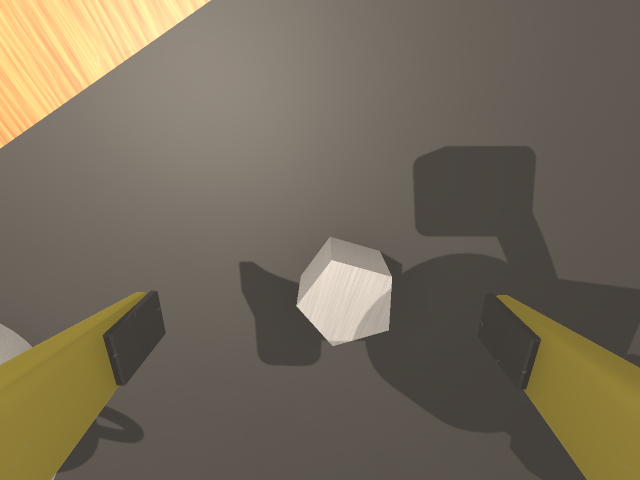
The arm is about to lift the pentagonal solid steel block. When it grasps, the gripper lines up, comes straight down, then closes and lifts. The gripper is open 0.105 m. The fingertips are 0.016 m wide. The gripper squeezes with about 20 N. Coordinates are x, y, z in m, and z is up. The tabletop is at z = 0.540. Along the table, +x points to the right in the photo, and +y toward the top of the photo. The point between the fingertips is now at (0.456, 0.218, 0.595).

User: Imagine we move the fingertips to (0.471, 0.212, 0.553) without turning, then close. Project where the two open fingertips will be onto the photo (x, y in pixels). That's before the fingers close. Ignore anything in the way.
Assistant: (241, 274) and (467, 276)

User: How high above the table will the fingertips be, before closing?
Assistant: 0.013 m

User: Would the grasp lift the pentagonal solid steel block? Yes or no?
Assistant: Yes

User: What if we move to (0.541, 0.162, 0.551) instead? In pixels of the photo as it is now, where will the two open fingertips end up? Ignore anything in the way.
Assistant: (382, 357) and (582, 359)

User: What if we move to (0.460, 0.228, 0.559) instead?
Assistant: (209, 246) and (454, 248)
